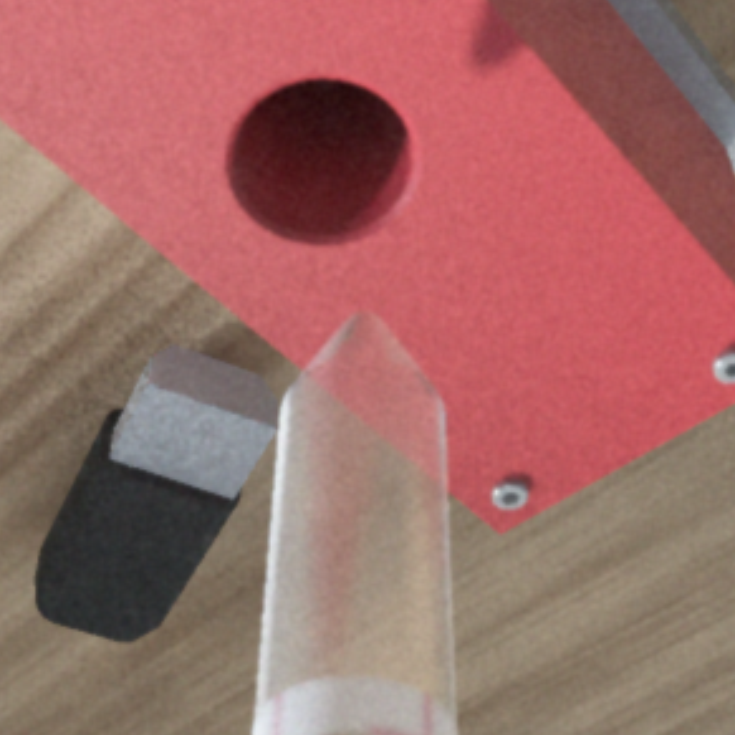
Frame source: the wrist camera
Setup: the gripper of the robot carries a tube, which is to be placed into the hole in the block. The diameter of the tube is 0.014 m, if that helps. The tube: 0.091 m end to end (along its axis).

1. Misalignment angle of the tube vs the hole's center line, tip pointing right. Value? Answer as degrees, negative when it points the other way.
+2
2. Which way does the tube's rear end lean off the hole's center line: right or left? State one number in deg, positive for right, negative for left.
-2
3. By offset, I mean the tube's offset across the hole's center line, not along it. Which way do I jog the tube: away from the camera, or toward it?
toward
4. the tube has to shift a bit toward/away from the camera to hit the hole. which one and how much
toward, 7.2 mm
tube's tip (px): (364, 326)
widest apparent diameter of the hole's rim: 182 px
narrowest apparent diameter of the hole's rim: 158 px
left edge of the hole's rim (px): (232, 166)
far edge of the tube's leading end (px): (364, 341)
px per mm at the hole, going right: 10.4
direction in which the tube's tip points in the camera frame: [0.05, -0.72, 0.69]
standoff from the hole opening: 15.8 mm
